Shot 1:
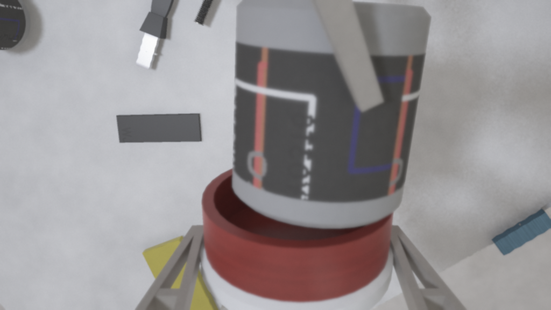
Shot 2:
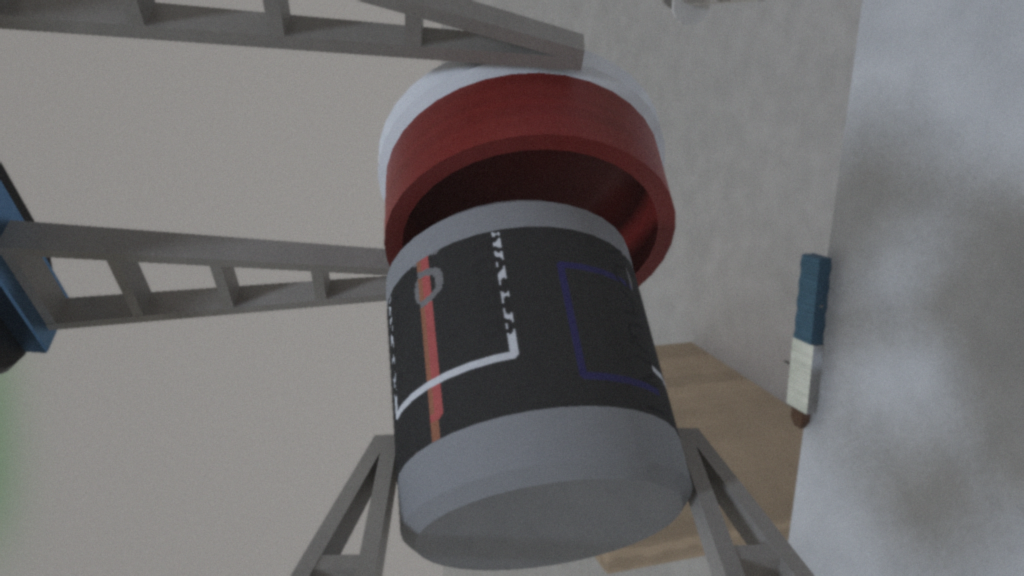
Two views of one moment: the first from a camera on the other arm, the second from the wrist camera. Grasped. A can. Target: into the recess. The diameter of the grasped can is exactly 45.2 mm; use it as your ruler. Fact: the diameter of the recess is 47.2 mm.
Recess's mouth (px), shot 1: [296, 193]
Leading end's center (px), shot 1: [315, 191]
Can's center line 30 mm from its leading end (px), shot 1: [325, 81]
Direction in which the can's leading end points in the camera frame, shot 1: [-0.05, 0.95, 0.32]
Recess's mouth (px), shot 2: [530, 244]
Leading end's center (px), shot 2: [507, 272]
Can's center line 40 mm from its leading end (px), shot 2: [540, 476]
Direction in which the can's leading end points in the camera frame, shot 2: [-0.14, -0.82, 0.55]
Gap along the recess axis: 0.0027 m
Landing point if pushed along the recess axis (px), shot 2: [506, 261]
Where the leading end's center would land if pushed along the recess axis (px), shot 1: [314, 200]

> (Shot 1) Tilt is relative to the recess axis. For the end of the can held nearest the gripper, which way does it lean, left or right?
right

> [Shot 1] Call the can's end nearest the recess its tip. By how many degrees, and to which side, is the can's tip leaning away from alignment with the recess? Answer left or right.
2.8 degrees, left

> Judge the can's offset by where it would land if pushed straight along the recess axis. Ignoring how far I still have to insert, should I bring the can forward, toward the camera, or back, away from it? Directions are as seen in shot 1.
I should bring it back.

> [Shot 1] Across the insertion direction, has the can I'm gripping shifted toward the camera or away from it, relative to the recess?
It has shifted toward the camera.

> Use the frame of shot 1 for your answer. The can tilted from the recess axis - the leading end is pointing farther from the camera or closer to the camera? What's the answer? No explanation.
Closer

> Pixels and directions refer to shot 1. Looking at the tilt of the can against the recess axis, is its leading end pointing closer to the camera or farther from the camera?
Closer

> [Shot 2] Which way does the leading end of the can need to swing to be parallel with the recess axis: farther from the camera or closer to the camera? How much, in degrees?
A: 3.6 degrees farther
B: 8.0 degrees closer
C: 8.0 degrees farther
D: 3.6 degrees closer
A

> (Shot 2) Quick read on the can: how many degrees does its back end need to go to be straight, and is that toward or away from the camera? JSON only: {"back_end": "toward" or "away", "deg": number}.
{"back_end": "toward", "deg": 3.6}

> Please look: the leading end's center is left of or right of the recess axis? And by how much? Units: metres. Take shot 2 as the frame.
Left, 0.0049 m
